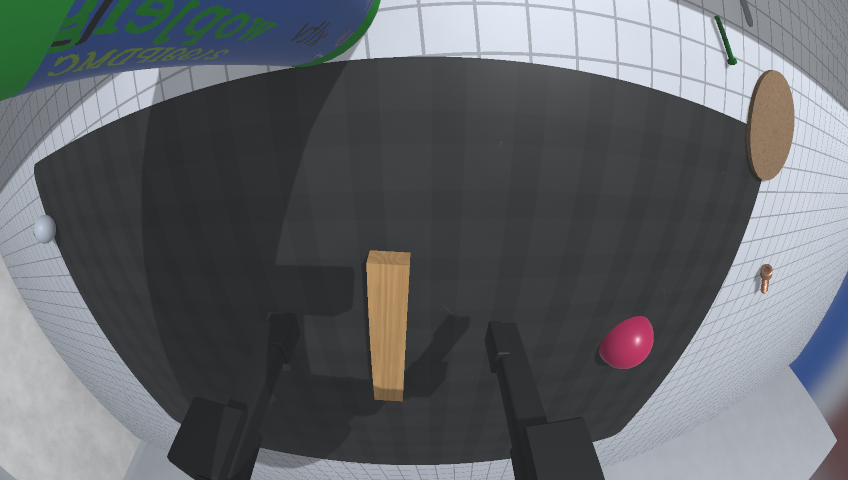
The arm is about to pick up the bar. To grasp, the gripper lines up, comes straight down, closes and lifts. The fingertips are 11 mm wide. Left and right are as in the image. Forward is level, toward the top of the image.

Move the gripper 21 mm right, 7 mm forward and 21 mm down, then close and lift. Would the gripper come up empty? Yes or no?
Yes
